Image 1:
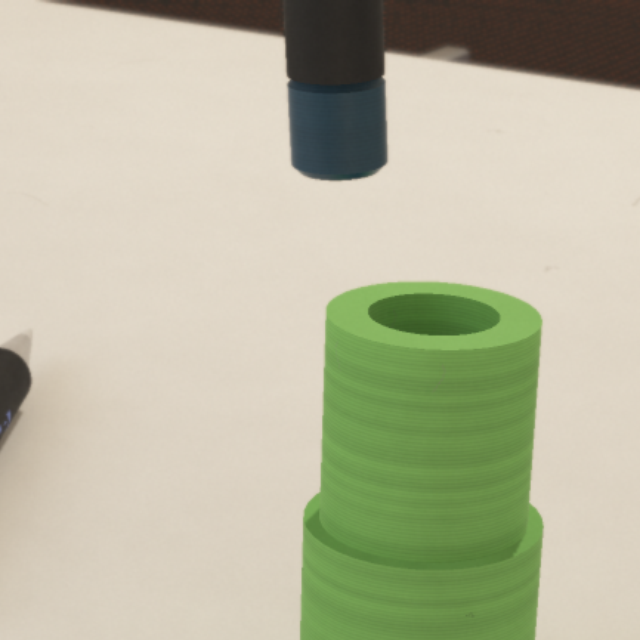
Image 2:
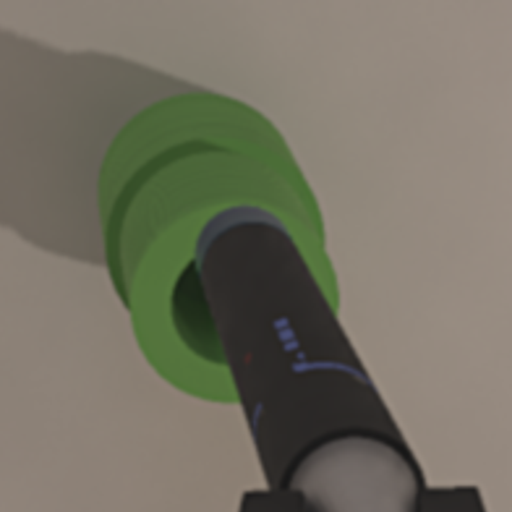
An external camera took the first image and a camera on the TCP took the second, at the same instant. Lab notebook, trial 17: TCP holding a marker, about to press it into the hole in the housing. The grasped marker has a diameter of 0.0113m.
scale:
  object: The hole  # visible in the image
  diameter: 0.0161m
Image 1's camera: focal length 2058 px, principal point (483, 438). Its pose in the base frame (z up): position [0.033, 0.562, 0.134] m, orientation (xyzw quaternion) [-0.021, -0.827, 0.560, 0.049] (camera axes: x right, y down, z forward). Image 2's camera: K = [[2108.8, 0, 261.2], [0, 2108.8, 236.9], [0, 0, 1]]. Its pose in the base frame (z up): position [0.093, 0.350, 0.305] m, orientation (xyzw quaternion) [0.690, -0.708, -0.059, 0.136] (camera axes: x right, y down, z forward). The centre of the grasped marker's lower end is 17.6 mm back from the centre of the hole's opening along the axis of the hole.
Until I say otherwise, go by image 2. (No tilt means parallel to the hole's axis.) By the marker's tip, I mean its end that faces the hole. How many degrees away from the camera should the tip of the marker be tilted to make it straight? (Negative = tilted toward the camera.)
-4°
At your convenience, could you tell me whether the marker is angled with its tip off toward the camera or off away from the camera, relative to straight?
Away
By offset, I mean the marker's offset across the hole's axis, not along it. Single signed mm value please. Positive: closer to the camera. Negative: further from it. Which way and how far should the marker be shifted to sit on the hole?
-11.6
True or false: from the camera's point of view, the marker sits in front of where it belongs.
True
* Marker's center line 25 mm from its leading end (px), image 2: (265, 302)
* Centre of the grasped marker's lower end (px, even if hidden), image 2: (243, 252)
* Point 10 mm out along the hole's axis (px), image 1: (438, 234)
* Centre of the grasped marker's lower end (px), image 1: (339, 170)
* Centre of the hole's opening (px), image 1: (434, 314)
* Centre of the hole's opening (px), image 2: (235, 304)
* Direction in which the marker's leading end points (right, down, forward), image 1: [0.01, 0.92, 0.38]
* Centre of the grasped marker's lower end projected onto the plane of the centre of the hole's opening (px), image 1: (335, 313)
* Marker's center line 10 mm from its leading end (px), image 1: (336, 85)
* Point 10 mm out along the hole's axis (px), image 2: (243, 329)
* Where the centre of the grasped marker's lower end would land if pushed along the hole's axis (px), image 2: (228, 212)
